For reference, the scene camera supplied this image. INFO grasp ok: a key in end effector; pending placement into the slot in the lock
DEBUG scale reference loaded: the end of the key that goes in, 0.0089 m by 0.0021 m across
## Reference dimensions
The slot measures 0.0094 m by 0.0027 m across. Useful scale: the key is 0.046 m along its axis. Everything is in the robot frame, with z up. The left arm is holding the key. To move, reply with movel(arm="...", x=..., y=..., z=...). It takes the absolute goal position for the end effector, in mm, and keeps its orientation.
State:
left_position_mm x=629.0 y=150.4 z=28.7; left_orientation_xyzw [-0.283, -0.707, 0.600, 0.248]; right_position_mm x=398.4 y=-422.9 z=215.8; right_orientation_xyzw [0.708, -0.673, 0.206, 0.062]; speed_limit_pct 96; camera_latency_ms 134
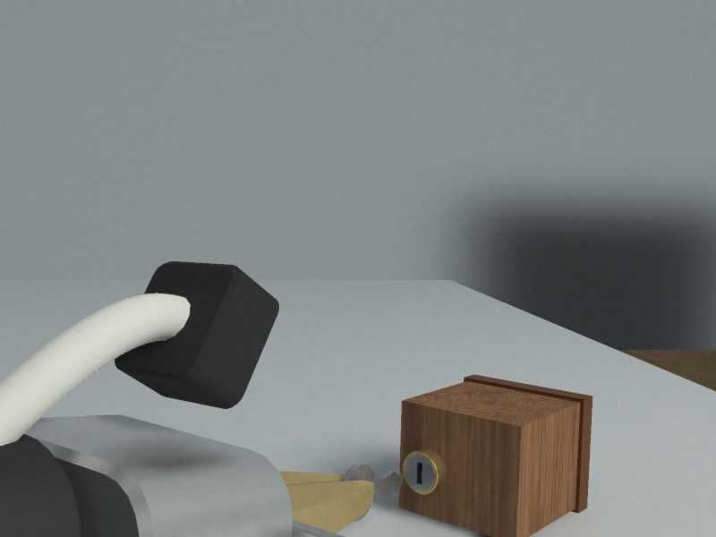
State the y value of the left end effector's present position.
150.4 mm

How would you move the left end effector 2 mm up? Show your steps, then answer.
Now at x=629.0 y=150.4 z=28.7
Move by x=0.0 y=0.0 z=2.0
x: 629.0 + 0.0 = 629.0
y: 150.4 + 0.0 = 150.4
z: 28.7 + 2.0 = 30.7
Answer: movel(arm="left", x=629.0, y=150.4, z=30.7)

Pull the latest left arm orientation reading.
[-0.283, -0.707, 0.600, 0.248]
